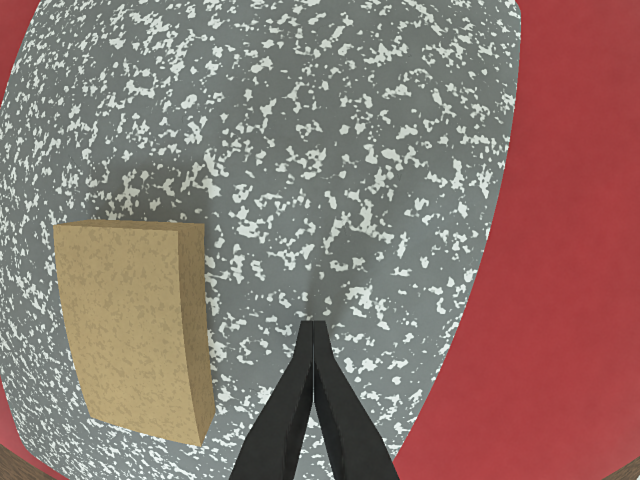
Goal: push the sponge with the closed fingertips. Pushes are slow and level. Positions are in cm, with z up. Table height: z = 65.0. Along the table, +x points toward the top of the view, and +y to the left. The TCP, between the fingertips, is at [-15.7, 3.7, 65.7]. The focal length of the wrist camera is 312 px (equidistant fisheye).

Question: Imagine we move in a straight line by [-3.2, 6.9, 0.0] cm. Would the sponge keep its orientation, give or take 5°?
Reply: No

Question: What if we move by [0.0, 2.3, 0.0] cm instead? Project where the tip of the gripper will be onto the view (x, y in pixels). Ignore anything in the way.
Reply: [263, 341]

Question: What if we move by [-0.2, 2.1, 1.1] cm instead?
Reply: [263, 356]
